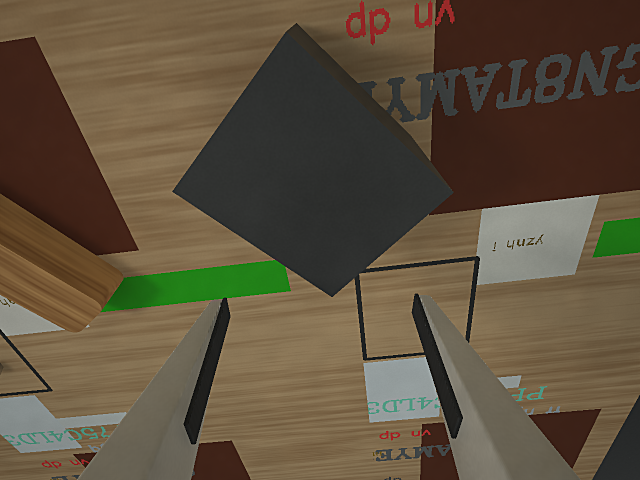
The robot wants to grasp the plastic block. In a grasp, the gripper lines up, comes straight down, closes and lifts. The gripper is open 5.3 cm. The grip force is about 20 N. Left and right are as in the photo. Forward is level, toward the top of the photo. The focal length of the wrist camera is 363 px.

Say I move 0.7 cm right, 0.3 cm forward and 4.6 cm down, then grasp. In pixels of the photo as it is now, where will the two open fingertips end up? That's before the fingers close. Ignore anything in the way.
(269, 219) and (404, 217)

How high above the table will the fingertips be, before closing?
2.4 cm

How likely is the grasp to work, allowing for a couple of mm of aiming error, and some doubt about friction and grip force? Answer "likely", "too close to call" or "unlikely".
unlikely
